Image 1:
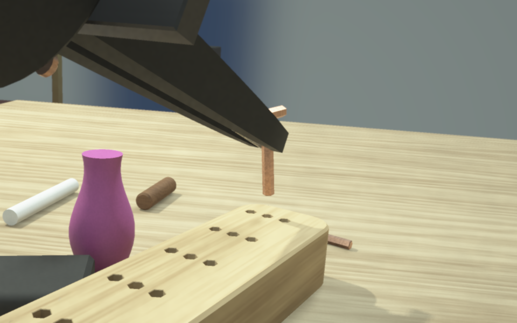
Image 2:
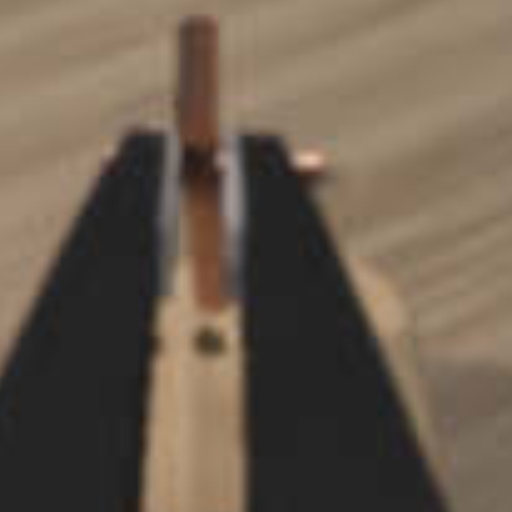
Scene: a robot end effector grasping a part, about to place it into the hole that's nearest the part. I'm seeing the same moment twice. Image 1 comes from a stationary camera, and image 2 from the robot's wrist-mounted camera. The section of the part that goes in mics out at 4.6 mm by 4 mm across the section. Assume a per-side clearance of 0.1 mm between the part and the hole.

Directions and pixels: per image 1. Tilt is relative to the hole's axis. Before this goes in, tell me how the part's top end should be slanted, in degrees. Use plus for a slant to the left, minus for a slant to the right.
-5.3°

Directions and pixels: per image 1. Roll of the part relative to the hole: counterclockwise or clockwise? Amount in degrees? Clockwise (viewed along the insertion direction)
Can't tell exactly from this view: somewhere between 15.0° clockwise and 18.0° counterclockwise. I'd look again from closer, or from another side.
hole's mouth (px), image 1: (267, 215)
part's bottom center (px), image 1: (268, 194)
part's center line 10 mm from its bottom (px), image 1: (267, 170)
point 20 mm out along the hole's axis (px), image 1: (271, 167)
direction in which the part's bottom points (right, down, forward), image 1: [0.02, 0.97, 0.24]
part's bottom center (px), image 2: (214, 299)
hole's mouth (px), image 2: (211, 341)
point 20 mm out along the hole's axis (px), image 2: (215, 233)
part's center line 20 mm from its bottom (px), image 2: (203, 189)
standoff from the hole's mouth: 9.1 mm
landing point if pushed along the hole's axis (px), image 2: (212, 346)
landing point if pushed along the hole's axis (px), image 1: (266, 216)

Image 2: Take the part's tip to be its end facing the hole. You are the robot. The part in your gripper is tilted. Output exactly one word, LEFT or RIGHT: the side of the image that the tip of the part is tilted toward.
RIGHT

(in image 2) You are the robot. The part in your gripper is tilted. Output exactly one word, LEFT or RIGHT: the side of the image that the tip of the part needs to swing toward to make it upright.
LEFT
